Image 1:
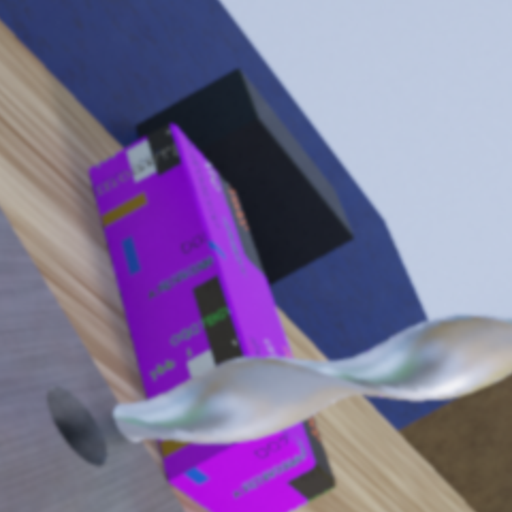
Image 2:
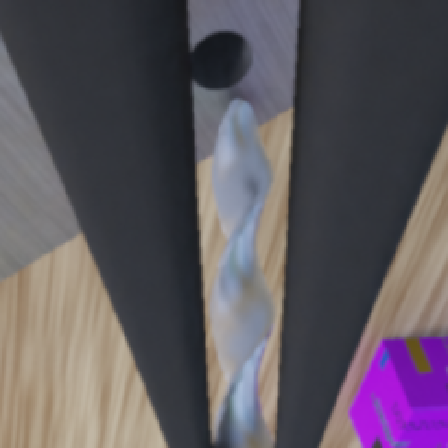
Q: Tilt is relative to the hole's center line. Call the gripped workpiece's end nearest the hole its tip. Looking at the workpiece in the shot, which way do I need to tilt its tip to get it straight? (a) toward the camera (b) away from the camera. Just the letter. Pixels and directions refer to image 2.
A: b

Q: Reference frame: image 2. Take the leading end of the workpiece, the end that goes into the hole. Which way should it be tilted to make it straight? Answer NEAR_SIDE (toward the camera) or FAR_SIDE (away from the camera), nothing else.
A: FAR_SIDE

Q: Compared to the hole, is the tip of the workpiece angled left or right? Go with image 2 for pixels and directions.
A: Right.

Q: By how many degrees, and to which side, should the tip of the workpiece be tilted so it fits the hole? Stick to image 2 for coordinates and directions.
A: 16.6° to the left

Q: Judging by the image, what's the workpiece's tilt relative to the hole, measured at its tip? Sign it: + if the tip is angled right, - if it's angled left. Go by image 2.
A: 16.6°

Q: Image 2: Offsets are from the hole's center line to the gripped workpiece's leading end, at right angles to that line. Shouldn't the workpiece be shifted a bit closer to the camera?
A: Yes

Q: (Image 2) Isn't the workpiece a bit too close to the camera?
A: No

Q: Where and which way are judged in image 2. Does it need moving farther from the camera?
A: No.
